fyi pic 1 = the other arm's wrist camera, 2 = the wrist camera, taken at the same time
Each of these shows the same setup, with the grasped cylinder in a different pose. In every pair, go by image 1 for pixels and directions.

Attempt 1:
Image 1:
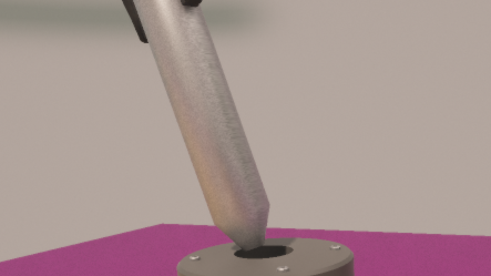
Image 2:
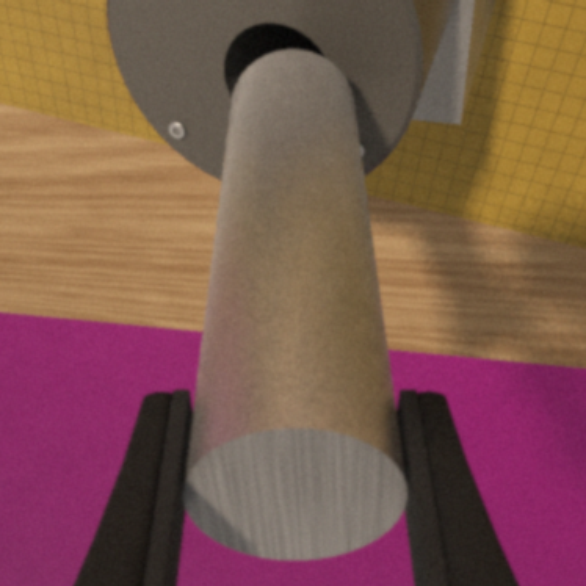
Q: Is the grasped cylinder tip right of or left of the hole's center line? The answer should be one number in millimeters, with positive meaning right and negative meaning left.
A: -4.3
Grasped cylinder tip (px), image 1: [254, 247]
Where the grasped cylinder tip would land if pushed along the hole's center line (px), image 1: [254, 251]

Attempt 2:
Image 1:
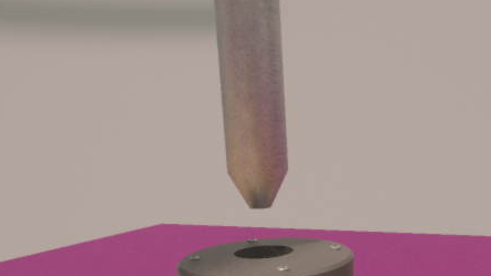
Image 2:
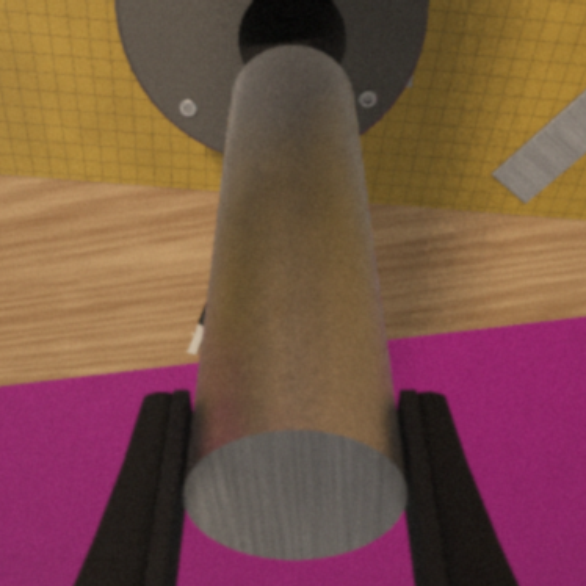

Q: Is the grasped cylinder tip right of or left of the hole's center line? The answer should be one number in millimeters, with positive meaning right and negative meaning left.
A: 0.0
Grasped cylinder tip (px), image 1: [260, 207]
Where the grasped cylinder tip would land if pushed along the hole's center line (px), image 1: [263, 251]
